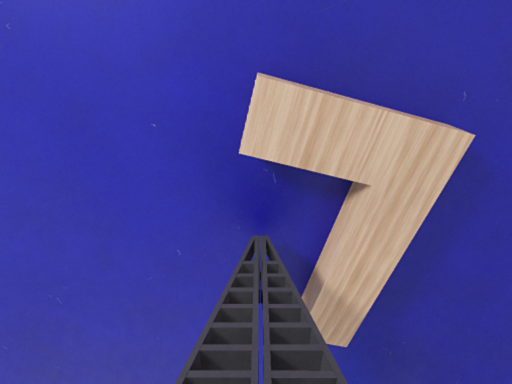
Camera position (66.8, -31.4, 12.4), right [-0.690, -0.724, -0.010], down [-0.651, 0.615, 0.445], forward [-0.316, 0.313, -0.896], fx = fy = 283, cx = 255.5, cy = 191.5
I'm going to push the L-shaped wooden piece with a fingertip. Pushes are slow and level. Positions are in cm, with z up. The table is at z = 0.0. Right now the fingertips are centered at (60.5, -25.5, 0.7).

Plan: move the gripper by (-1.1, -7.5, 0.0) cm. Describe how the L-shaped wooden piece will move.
It slides, and turns clockwise by about 15° (seen from above).

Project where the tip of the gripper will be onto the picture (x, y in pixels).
(403, 161)

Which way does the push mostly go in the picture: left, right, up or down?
right

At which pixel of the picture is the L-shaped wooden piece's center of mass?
(350, 214)
